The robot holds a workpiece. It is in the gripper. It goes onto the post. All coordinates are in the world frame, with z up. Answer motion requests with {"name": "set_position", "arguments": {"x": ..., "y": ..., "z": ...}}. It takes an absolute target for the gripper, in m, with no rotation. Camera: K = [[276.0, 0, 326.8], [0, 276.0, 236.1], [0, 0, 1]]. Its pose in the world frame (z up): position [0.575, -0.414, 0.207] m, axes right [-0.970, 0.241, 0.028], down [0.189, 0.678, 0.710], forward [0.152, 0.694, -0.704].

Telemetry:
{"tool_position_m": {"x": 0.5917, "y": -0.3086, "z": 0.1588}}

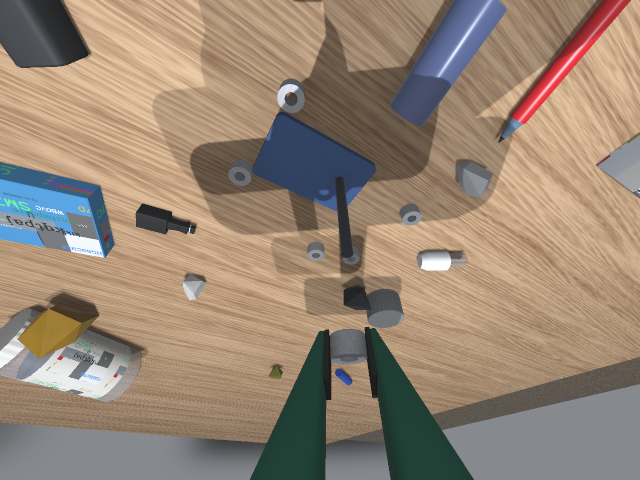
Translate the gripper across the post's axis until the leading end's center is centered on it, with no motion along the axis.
{"name": "set_position", "arguments": {"x": 0.5881, "y": -0.3109, "z": 0.1588}}
